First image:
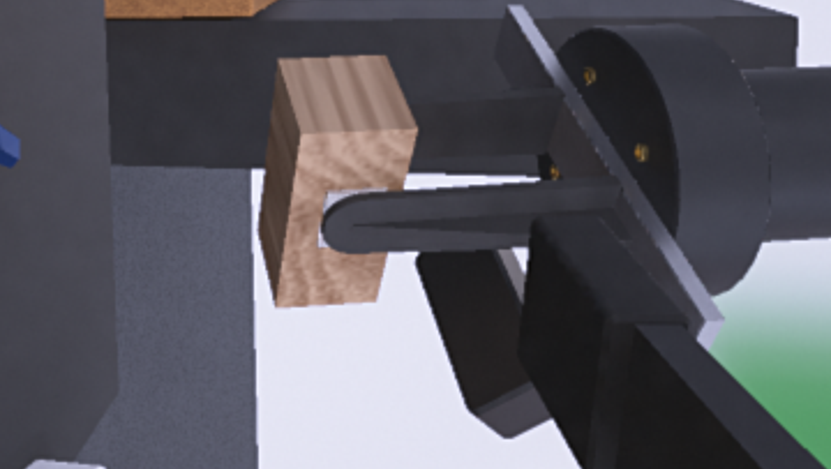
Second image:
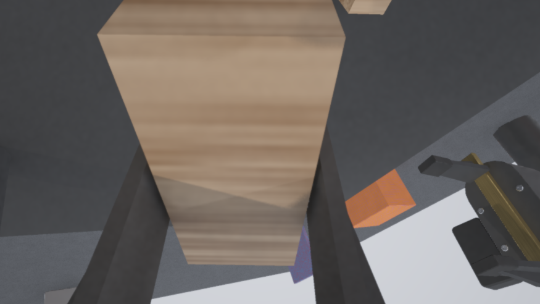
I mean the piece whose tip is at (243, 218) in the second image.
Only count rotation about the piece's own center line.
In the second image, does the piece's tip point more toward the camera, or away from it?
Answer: Away
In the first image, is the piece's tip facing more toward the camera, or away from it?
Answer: Toward
